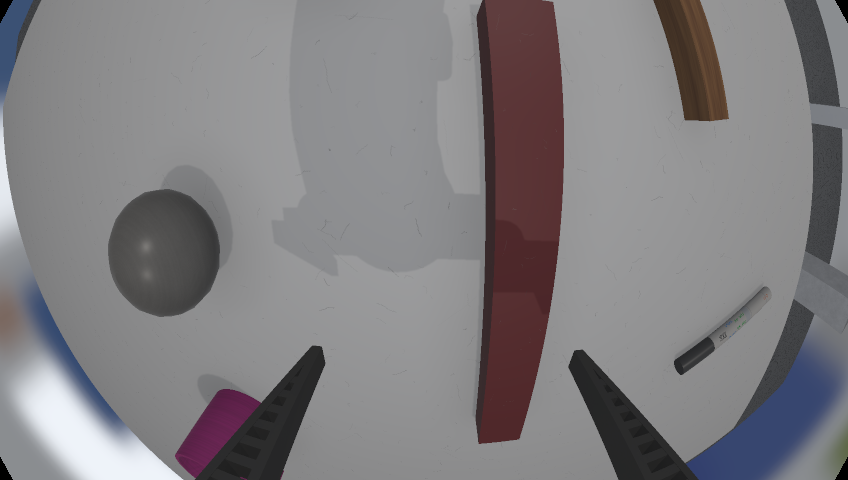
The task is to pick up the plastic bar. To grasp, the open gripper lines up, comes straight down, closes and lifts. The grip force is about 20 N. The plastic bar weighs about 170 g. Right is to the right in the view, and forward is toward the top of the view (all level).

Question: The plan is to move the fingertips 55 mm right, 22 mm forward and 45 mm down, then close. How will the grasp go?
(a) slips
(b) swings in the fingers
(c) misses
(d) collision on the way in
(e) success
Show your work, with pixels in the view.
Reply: Open fingertips: [459, 261] and [631, 264]
Their height above the table: 11 mm
Way in: clear.
The fingers overlap it by 13 mm from their tips.
Width at the pads: 29 mm
Once gripped, the pads press on it head-on.
Weight: about 170 g
Center of mass: [517, 277], 7 mm horizontally from the middle of where it's gripped
The pads can hold that.
Answer: e
